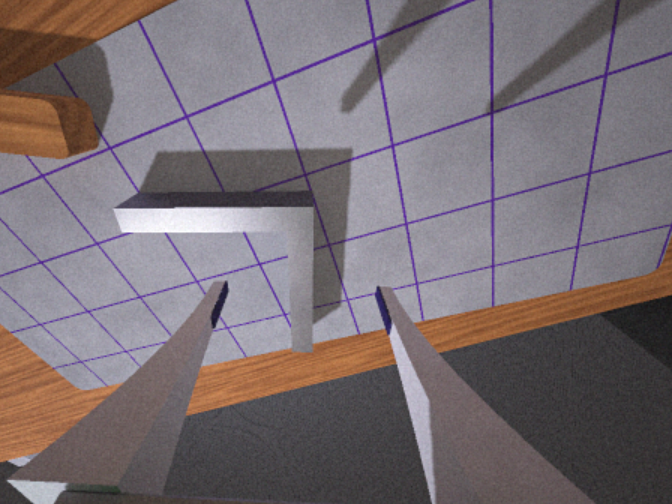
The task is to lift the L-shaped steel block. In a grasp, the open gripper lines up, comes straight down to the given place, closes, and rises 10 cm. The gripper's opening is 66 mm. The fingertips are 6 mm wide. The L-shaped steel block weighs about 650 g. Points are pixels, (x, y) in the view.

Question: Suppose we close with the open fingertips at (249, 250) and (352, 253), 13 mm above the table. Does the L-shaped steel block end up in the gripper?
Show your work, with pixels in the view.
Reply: Way in: clear.
The fingers overlap it by 13 mm from their tips.
Width at the pads: 14 mm
Once gripped, the pads press on it head-on.
Weight: about 650 g
Center of mass: (262, 250), 25 mm horizontally from the middle of where it's gripped
The pads can hold that.
Answer: Yes.
